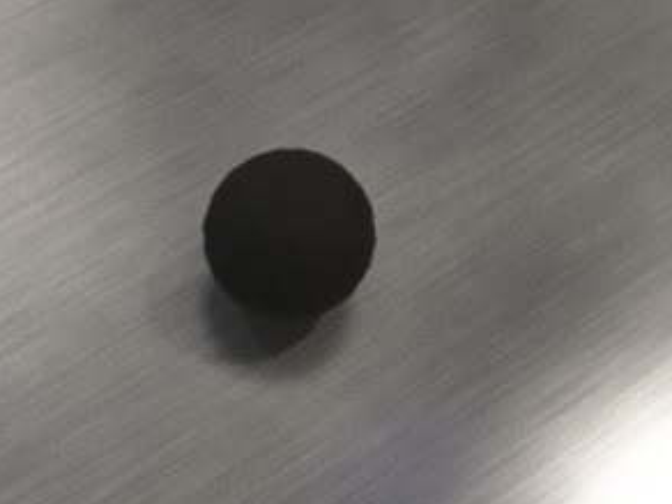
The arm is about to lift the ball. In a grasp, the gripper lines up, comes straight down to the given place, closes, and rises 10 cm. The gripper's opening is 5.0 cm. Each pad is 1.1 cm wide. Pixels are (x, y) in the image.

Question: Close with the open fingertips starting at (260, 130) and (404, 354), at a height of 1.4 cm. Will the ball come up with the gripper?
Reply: Yes.
